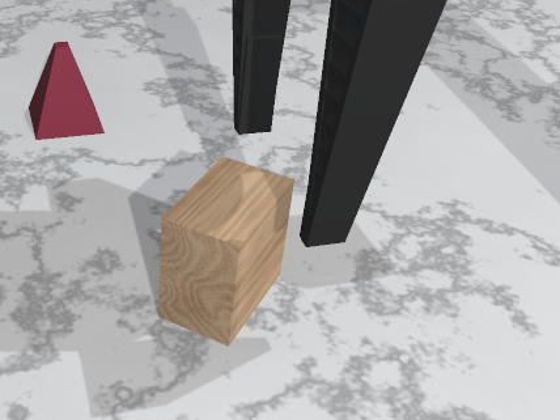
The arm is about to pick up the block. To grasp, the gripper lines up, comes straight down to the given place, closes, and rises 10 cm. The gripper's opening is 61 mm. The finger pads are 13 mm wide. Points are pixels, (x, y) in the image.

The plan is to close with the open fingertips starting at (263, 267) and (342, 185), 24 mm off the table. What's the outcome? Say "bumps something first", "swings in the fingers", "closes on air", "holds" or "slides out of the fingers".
bumps something first
